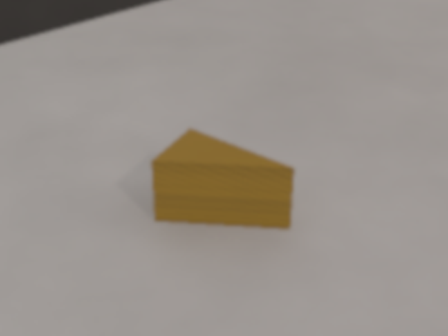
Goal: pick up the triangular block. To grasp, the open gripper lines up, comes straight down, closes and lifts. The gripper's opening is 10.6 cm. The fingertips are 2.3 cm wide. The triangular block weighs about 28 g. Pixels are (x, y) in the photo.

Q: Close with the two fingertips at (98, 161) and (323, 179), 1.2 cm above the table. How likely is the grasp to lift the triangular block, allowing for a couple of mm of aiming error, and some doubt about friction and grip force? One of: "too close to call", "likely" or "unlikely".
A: too close to call
